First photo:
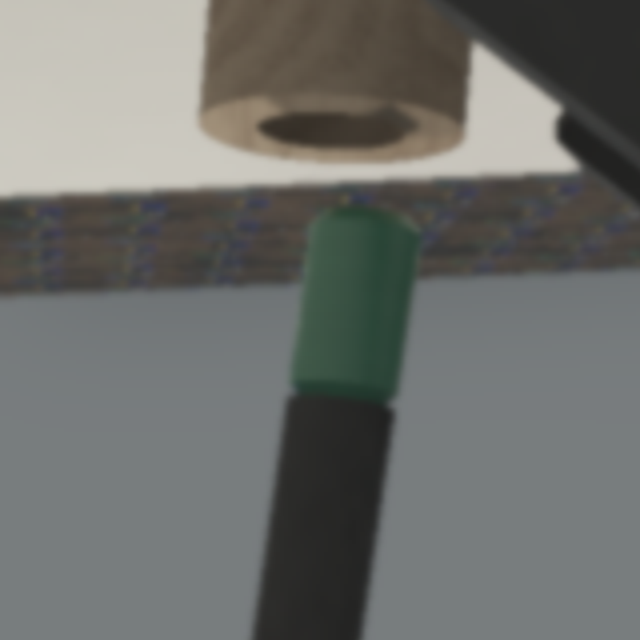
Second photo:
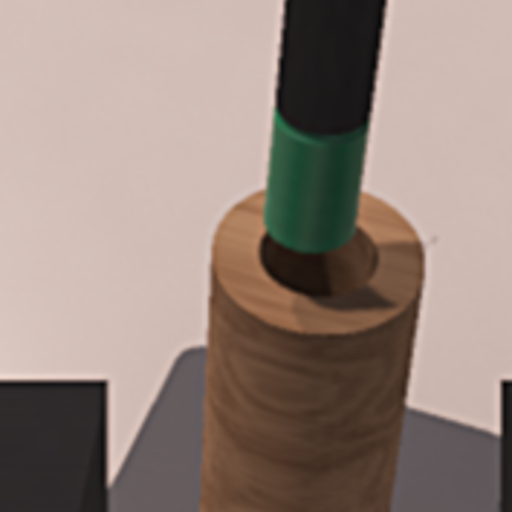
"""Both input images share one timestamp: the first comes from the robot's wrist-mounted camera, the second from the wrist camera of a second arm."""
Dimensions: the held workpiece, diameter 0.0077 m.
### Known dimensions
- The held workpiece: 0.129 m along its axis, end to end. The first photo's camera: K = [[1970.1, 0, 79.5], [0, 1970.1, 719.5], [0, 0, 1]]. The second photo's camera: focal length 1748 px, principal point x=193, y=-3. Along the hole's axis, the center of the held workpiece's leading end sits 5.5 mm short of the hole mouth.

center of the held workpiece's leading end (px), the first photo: x=368, y=216
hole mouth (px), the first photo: x=330, y=131
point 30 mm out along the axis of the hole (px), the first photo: x=293, y=569
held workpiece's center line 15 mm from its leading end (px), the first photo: x=336, y=434
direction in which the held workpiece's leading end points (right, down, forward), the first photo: [0.14, -0.99, -0.05]
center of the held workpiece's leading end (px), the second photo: x=308, y=230
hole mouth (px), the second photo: x=318, y=254
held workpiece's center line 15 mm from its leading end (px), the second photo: x=326, y=83
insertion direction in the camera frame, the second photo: [-0.02, 0.80, 0.60]
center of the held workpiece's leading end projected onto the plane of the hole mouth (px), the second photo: x=304, y=277
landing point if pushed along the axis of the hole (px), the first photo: x=375, y=135
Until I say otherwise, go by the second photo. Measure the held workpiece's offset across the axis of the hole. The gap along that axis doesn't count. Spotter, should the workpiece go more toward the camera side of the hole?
No
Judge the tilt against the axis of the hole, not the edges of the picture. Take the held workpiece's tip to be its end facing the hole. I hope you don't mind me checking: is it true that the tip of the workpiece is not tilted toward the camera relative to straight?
No
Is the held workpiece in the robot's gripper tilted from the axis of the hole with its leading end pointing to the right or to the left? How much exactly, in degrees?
left, 1.2°
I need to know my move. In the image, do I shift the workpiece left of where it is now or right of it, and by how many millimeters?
Right of it, 1.0 mm
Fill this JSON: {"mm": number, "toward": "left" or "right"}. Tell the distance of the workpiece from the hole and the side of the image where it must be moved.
{"mm": 1.0, "toward": "right"}
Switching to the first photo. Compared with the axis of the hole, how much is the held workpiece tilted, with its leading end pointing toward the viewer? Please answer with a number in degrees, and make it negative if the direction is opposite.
-0.5
